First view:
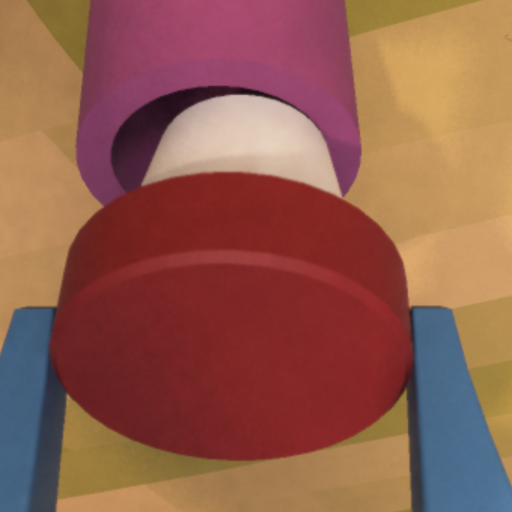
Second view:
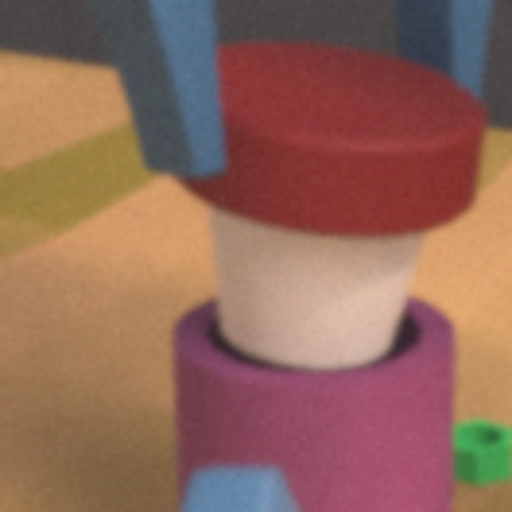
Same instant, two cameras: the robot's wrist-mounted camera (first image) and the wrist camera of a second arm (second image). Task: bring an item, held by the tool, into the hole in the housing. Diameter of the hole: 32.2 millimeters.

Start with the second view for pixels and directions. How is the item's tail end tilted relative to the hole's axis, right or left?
Right
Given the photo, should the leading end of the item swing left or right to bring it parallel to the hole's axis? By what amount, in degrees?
Right, 6°
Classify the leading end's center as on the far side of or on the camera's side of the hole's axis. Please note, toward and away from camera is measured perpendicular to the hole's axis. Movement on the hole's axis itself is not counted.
Camera's side
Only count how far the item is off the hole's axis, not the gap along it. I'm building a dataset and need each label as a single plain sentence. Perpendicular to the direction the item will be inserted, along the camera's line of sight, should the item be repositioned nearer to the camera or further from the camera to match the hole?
It should be repositioned further from the camera.
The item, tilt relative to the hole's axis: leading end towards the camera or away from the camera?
Away
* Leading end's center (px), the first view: (244, 160)
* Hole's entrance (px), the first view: (220, 162)
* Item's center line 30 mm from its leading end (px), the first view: (235, 325)
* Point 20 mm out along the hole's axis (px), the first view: (221, 274)
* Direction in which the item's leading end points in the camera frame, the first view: [0.00, -0.77, 0.64]
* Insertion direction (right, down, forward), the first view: [-0.05, -0.83, 0.56]
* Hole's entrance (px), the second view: (315, 331)
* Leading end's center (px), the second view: (306, 331)
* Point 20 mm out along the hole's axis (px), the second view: (313, 204)
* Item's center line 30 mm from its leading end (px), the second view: (327, 140)
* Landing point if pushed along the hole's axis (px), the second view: (306, 341)
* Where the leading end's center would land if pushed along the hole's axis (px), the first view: (244, 152)
